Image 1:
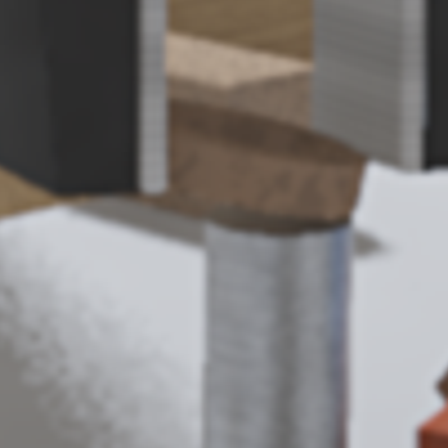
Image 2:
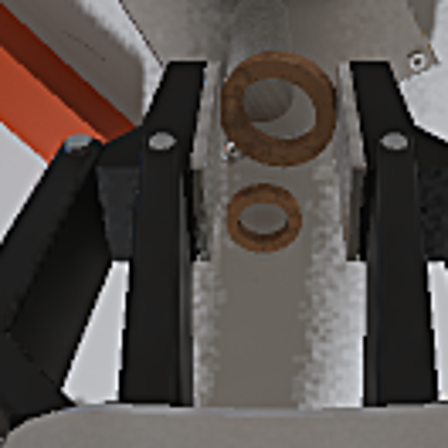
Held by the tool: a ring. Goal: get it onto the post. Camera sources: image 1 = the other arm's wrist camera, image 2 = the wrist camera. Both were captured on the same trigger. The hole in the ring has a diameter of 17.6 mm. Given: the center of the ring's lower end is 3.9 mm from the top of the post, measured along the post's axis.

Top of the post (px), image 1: (279, 217)
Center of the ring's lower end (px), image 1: (234, 182)
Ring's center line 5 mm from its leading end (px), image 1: (245, 135)
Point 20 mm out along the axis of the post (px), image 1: (282, 28)
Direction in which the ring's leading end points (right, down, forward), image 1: [-0.22, 0.97, 0.07]
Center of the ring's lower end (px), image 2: (281, 104)
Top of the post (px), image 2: (259, 93)
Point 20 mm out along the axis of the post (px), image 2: (259, 137)
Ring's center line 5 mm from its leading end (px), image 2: (276, 114)
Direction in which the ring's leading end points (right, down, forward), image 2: [0.20, -0.43, 0.88]
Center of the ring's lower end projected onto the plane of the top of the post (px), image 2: (280, 96)
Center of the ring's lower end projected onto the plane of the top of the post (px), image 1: (233, 219)
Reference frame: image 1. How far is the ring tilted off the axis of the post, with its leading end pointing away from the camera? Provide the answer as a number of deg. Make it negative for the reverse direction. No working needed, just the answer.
-4
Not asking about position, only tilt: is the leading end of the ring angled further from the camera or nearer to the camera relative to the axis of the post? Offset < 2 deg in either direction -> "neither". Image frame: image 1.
Nearer
